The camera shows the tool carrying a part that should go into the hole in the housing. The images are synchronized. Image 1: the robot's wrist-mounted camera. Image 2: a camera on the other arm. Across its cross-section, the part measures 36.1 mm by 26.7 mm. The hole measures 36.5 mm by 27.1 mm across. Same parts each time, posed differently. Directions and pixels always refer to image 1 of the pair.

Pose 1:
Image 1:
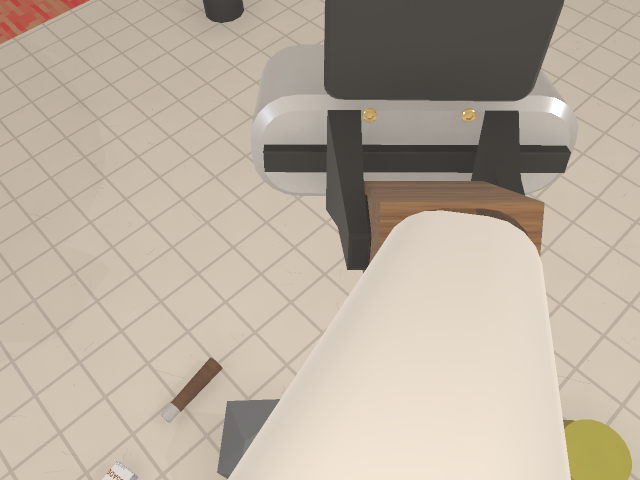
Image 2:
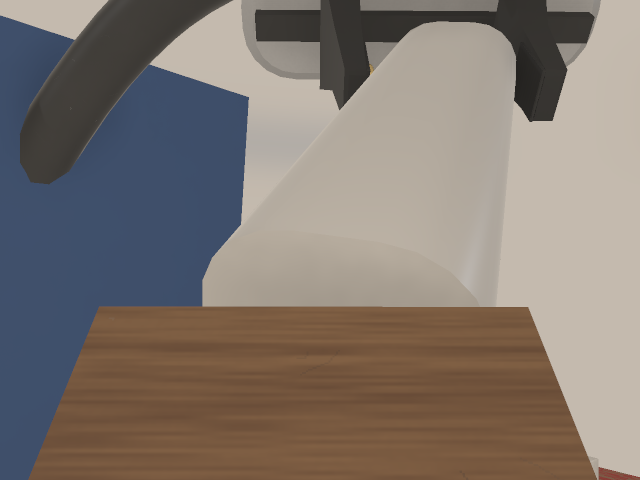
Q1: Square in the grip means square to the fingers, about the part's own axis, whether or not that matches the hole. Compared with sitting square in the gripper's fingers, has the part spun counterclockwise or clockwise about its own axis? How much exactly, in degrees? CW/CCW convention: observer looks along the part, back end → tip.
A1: clockwise, 2°
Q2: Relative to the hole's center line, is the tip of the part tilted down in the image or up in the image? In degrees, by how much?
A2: up, 7°
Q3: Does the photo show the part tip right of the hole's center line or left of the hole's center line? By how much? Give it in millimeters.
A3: left, 2.7 mm
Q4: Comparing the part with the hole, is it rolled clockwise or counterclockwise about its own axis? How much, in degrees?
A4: clockwise, 4°
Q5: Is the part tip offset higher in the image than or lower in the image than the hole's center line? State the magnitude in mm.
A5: higher, 0.9 mm
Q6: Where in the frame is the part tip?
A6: [458, 269]
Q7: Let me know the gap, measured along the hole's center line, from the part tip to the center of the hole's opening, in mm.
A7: 9.6 mm

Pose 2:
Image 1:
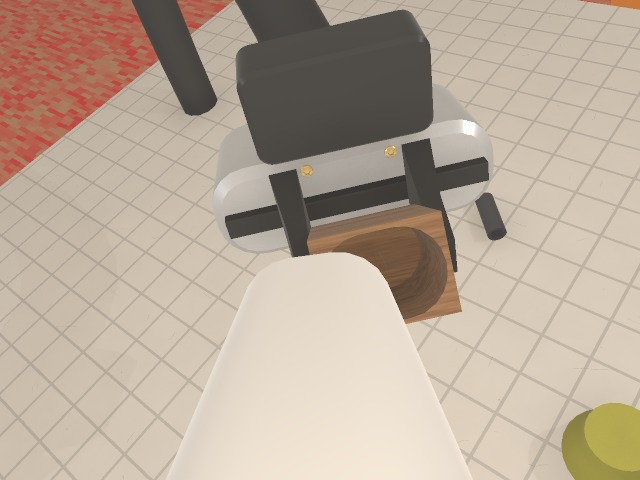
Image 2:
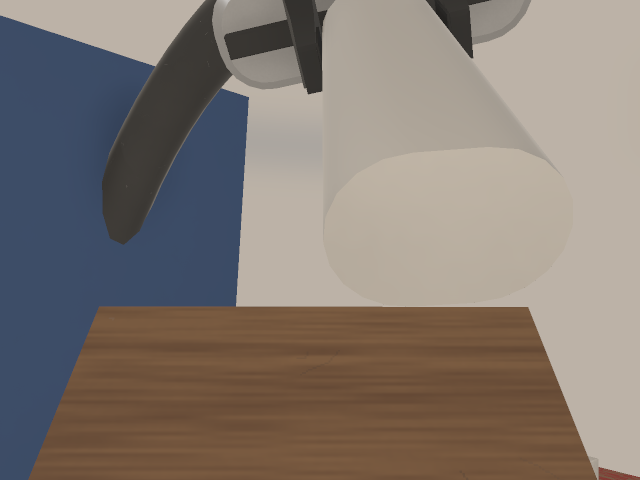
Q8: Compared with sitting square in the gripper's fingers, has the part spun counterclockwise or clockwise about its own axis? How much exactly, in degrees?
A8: counterclockwise, 8°
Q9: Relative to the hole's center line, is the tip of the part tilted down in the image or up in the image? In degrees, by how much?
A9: up, 6°
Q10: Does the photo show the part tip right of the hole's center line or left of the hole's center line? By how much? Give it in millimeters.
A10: left, 19.0 mm
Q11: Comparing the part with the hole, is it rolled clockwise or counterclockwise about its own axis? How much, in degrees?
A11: clockwise, 5°
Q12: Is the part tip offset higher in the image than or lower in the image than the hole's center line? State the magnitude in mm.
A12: lower, 3.1 mm
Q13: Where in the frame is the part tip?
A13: [317, 308]
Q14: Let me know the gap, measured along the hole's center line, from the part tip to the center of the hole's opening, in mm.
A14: 28.1 mm

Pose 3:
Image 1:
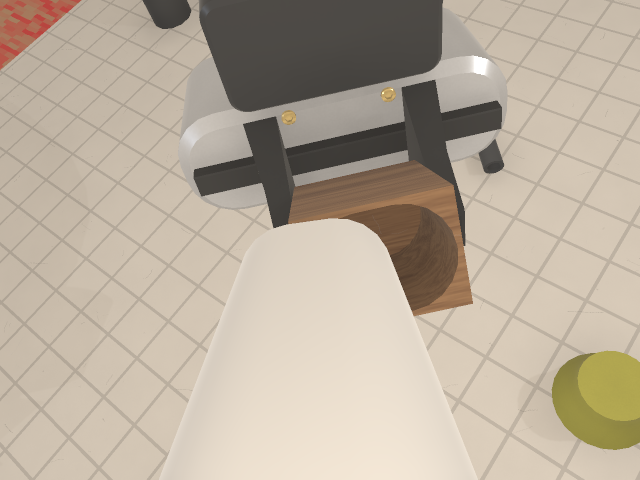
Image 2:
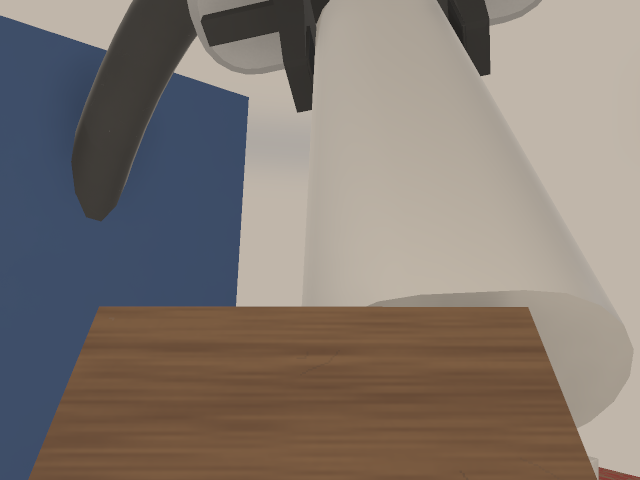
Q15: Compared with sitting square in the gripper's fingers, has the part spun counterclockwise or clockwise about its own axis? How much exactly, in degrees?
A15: counterclockwise, 8°
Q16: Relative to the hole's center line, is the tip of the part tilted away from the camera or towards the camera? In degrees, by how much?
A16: towards, 2°
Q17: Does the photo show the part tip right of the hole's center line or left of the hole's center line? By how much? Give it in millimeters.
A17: left, 16.1 mm
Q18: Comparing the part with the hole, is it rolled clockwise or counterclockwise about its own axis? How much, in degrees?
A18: clockwise, 5°
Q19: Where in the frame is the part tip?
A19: [315, 275]
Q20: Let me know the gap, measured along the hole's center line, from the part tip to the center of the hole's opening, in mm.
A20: 1.8 mm
